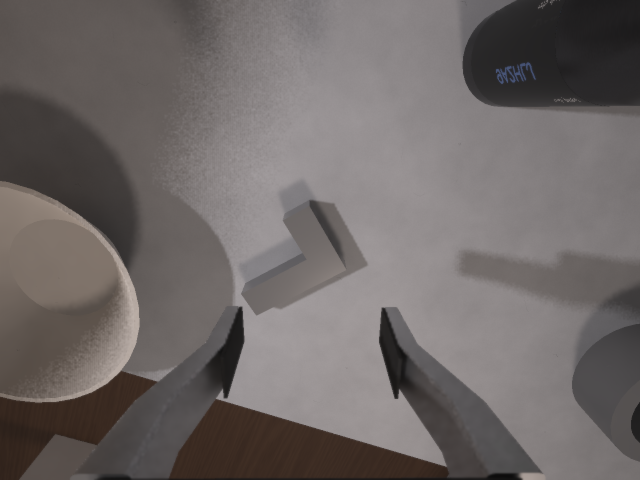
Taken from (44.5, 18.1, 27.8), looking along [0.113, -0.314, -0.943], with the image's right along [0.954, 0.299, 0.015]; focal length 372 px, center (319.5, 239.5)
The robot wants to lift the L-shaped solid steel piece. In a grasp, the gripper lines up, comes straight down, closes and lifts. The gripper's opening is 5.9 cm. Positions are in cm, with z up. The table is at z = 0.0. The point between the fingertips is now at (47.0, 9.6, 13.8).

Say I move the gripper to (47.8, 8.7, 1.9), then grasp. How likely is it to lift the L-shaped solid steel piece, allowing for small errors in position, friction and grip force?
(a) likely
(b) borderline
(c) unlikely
b

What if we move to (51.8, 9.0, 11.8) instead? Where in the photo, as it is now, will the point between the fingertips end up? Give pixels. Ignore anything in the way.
(400, 338)

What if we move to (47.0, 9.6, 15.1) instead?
(311, 341)
